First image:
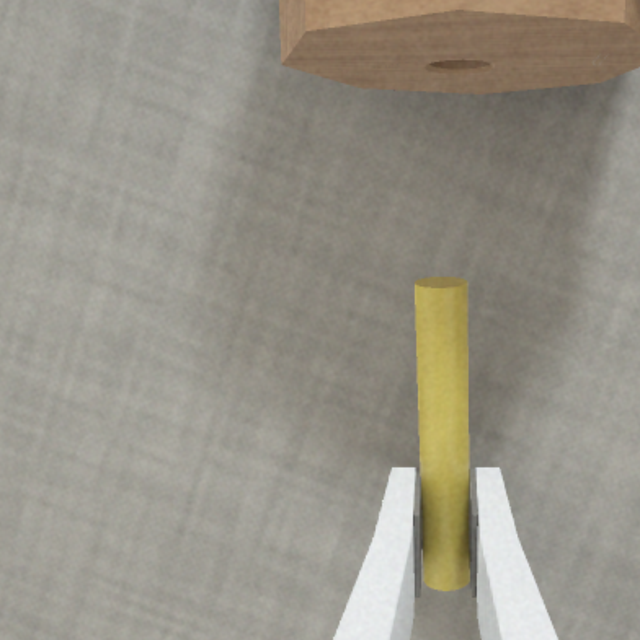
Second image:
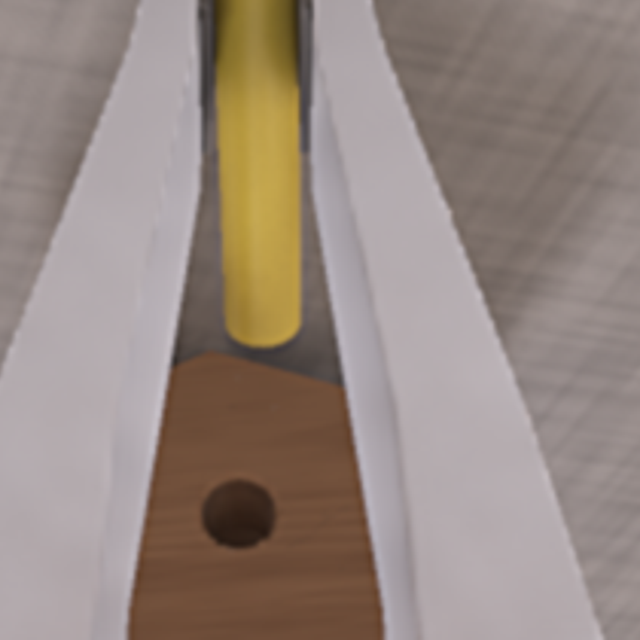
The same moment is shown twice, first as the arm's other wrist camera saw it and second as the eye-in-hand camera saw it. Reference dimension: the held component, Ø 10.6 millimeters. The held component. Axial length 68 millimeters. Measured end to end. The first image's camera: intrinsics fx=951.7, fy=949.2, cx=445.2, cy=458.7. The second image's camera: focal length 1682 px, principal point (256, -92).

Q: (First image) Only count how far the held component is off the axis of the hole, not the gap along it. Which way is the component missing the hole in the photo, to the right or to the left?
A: It's missing it to the left.

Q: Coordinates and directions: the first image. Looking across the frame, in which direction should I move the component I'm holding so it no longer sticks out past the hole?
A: To the right.

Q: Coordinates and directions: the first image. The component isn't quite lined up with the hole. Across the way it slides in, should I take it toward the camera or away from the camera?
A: toward

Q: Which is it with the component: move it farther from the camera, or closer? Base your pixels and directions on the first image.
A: Move it closer to the camera, 7.2 mm.

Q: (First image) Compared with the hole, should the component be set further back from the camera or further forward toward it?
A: Further forward

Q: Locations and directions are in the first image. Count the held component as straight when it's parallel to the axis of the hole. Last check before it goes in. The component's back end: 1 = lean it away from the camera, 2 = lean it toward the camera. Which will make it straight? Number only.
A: 2
